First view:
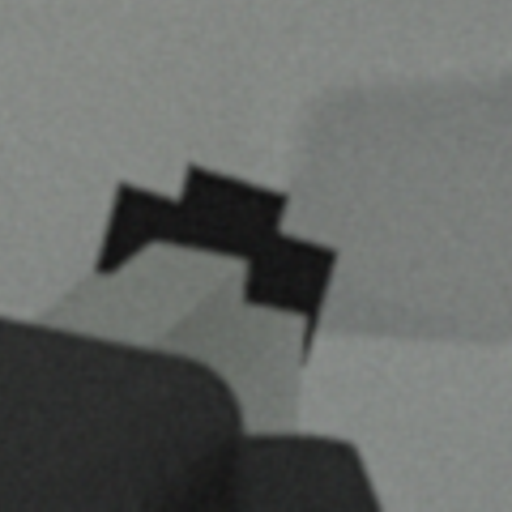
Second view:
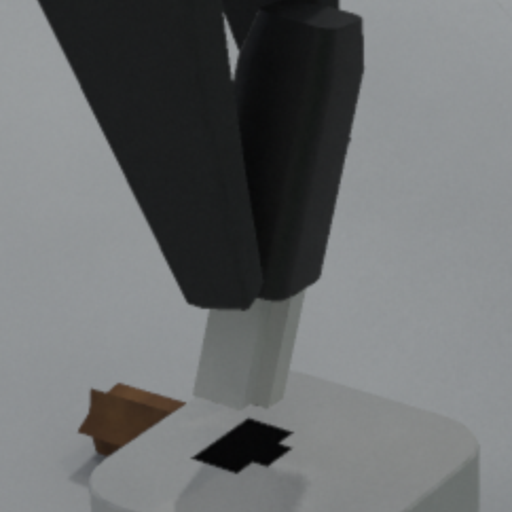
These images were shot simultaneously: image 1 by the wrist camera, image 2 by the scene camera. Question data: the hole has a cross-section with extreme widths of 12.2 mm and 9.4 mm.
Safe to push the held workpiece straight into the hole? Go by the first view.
Not yet. Swing the held workpiece's rear end 15° to the right and 6° further from the camera, pivoting on its tip. Turn it 13° clockwise, as seen from its rear end. Shift the held workpiece 1 mm nearer to the camera. Then push it straight in.
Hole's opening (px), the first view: (211, 274)
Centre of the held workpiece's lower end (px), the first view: (194, 355)
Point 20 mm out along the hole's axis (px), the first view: (166, 476)
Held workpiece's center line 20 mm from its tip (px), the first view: (44, 496)
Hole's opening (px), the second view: (242, 445)
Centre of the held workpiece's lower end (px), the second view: (234, 392)
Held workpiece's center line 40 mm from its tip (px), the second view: (297, 81)
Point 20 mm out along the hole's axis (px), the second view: (235, 302)
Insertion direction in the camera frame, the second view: [0.04, 0.87, 0.49]
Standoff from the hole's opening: 7 mm
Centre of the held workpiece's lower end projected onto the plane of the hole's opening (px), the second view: (237, 444)
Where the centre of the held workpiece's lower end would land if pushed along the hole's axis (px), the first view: (209, 286)
